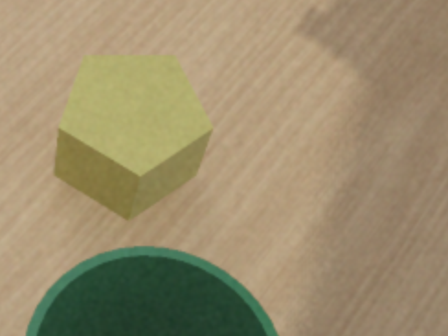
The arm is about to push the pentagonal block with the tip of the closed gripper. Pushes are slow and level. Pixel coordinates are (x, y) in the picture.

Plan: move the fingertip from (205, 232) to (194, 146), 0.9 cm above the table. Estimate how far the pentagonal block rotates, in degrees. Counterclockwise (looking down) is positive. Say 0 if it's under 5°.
35
